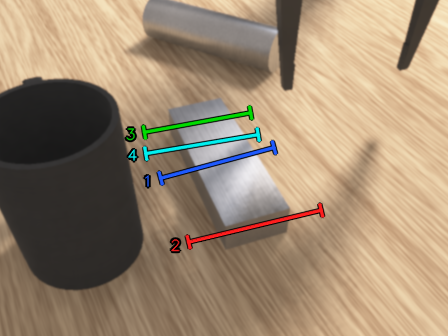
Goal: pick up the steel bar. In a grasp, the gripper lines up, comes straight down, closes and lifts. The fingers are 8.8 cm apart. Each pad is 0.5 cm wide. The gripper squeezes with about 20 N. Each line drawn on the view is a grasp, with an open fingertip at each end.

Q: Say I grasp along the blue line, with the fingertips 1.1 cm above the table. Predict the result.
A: It's held firmly, and lifts cleanly.
